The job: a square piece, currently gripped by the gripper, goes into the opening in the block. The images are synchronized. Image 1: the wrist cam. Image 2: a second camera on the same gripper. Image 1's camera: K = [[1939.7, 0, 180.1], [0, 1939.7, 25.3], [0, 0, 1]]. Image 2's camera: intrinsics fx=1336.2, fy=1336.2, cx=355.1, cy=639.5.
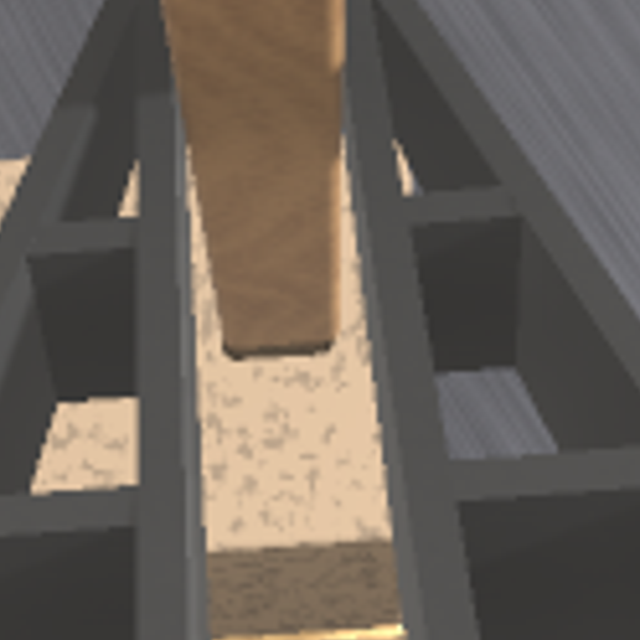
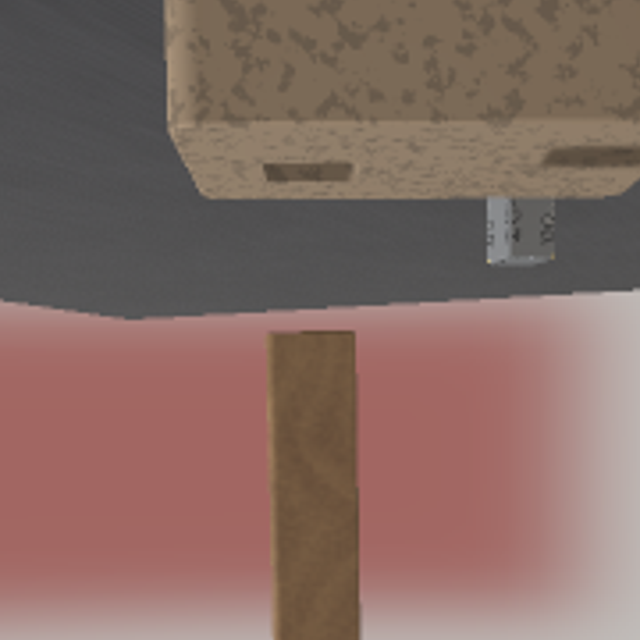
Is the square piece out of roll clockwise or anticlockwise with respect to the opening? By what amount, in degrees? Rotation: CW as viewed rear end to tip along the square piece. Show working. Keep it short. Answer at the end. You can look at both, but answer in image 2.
Across its tip, its midline runs from [267, 335] to [355, 334]
Matched to the opening, that would run from [267, 335] to [355, 334]
So it's rolled about 0°
=> 0 deg

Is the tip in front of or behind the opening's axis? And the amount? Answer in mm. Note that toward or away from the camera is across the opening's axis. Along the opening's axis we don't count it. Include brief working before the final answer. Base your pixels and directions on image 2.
Image 2: tip at [311, 335], opening at [311, 172]
Image 1: tip at [277, 289], opening at [274, 302]
Let g be the gap along the axis, d the offset away from image 2's camera, and s the offset to the right in image 2
s ≈ -0.3 mm
In image 2 it looks 17.8 mm out along the axis: 0.98 g + 0.19 d = 17.8
In image 1 it looks 1.1 mm out along the axis: 0.31 g + 0.95 d + 0.01 s = 1.1
Solving: g = 19.1 mm, d = -5.1 mm
=> 5.1 mm in front

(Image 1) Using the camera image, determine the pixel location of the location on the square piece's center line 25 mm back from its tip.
[268, 187]

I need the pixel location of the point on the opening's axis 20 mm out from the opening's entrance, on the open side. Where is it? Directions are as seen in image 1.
[269, 232]

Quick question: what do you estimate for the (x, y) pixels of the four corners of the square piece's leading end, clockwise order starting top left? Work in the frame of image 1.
[214, 238], [330, 229], [341, 341], [222, 350]

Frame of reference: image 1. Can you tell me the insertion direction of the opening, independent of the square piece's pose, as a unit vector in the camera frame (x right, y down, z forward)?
[0.07, 0.44, 0.90]

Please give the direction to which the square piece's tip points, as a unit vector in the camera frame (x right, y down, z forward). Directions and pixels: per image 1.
[0.07, 0.43, 0.90]

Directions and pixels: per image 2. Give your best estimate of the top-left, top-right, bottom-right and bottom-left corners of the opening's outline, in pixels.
[262, 163], [359, 162], [357, 181], [267, 182]

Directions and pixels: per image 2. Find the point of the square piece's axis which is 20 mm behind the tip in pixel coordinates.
[314, 508]

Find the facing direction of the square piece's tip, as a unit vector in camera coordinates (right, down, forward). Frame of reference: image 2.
[-0.02, -0.99, -0.14]

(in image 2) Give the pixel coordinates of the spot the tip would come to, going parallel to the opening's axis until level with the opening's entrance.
[308, 163]

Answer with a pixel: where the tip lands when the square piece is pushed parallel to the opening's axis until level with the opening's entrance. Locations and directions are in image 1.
[281, 351]
